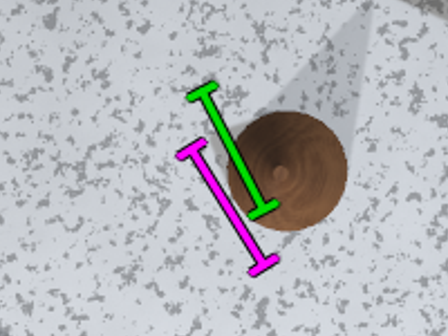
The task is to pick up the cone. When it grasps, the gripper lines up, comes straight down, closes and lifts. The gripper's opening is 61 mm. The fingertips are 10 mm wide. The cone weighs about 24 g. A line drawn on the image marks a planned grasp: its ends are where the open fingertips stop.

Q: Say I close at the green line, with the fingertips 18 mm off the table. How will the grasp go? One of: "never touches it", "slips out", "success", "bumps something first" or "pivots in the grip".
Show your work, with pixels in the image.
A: Open fingertips: (202, 91) and (263, 209)
Way in: a finger hits the cone at (272, 205).
Answer: bumps something first
